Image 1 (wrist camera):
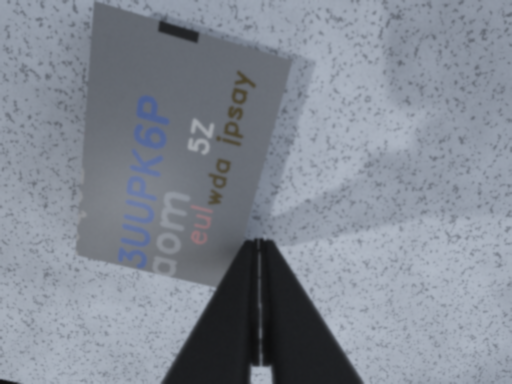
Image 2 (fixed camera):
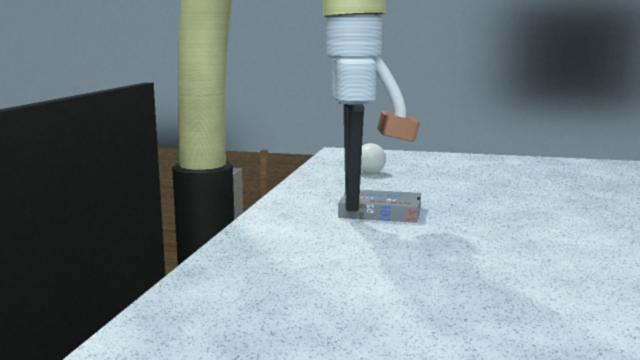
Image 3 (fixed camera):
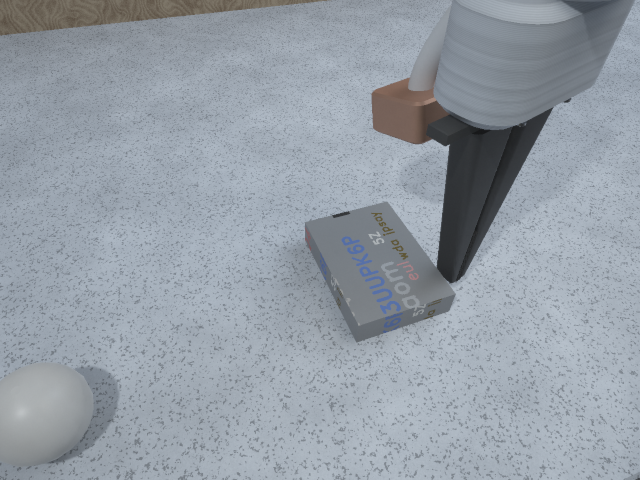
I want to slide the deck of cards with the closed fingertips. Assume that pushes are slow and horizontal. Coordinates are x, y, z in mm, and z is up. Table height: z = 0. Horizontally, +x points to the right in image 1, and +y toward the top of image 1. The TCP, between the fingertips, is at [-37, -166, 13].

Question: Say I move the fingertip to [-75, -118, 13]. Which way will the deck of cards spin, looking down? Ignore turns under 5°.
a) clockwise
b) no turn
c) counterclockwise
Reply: b
